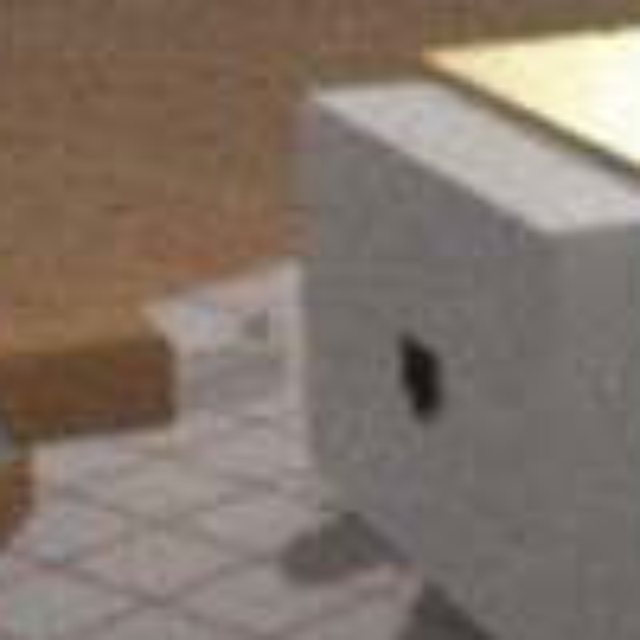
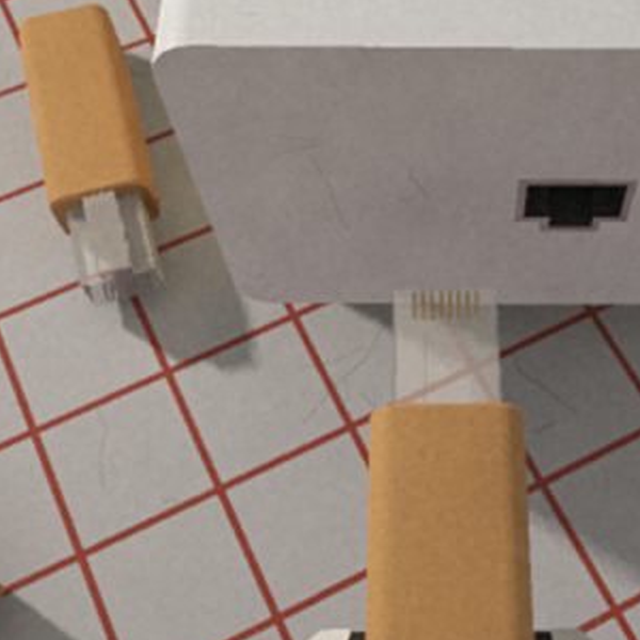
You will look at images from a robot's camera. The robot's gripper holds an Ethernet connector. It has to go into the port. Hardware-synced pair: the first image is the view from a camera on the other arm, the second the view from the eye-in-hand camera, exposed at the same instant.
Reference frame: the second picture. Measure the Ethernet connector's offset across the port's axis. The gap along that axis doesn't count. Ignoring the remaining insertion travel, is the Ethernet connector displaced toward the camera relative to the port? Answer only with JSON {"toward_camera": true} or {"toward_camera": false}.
{"toward_camera": true}

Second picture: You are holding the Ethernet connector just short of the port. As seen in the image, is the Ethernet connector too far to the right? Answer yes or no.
No

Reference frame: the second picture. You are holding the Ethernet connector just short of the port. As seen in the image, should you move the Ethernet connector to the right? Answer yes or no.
Yes

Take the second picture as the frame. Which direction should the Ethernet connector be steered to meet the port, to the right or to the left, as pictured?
It should be steered to the right.
